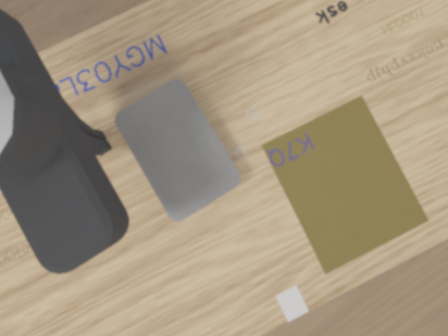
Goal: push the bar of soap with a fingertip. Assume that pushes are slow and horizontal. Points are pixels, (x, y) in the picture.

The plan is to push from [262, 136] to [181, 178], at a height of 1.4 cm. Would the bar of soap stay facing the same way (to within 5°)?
No.
